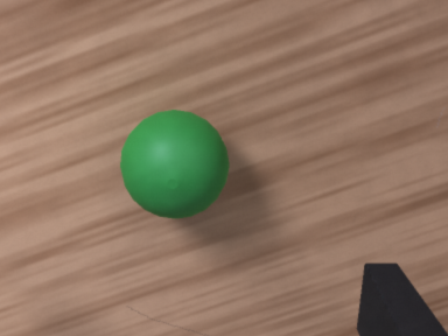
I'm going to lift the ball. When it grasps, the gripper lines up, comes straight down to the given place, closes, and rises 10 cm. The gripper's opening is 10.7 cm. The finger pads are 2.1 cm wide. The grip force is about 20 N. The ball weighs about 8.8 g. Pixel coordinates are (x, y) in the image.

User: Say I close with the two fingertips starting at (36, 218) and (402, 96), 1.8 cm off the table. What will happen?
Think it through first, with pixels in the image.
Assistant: Way in: clear.
The fingers overlap it by 1.2 cm from their tips.
Width at the pads: 2.9 cm
Once gripped, the pads press on it about 10° from head-on.
Weight: about 8.8 g
Center of mass: (175, 164), 0.1 cm horizontally from the middle of where it's gripped
The pads can hold that.
Answer: It's held firmly, and lifts cleanly.
